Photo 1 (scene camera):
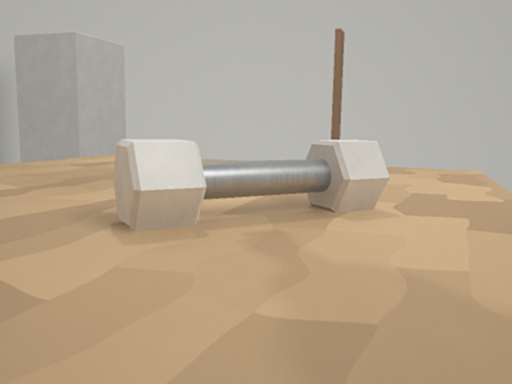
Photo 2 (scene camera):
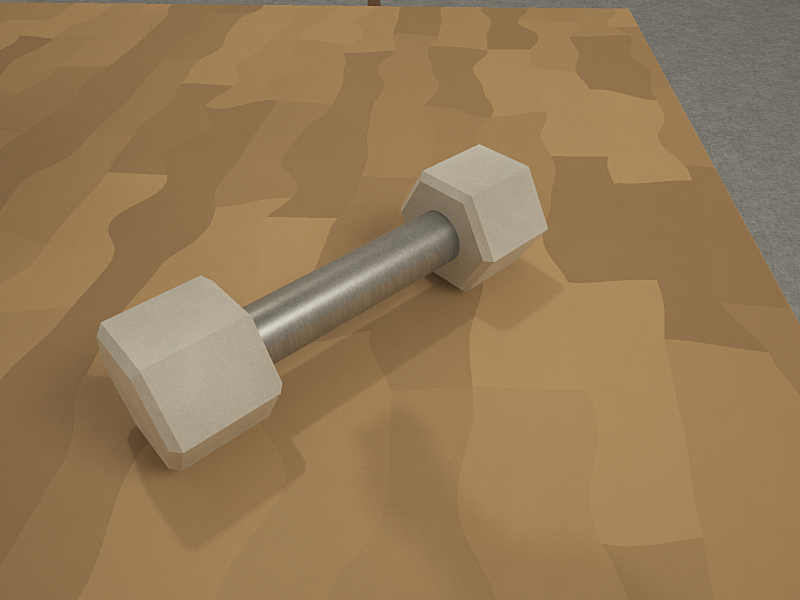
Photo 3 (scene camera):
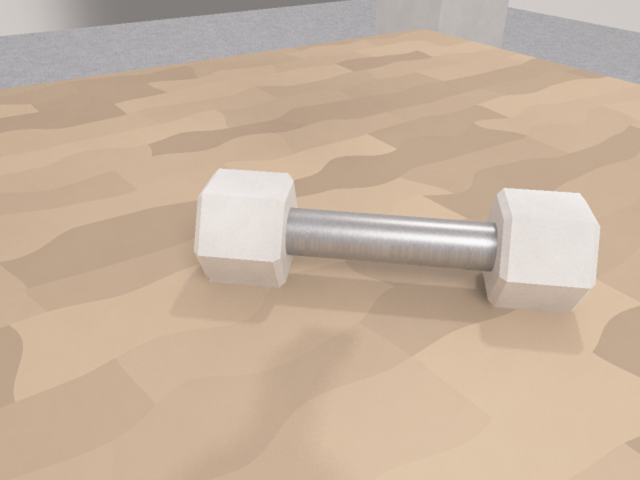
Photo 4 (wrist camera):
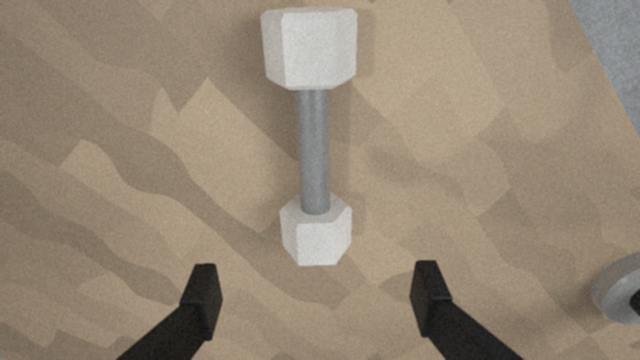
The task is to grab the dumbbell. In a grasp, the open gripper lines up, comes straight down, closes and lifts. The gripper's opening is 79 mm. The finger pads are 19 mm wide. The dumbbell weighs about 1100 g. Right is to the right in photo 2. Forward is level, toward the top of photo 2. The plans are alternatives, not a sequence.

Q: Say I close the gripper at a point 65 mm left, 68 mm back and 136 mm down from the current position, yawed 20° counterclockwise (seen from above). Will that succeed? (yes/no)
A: no

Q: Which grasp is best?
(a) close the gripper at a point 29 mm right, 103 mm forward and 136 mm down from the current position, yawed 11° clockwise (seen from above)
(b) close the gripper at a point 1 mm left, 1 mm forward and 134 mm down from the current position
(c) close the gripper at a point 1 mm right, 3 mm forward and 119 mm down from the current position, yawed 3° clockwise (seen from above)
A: (b)

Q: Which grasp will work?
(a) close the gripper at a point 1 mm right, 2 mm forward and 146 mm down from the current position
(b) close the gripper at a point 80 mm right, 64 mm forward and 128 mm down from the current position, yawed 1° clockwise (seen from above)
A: (a)

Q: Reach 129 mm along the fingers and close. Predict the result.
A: It's held firmly, and lifts cleanly.

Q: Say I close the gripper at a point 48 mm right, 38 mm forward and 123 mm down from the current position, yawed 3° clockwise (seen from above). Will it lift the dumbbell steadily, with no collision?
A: No.
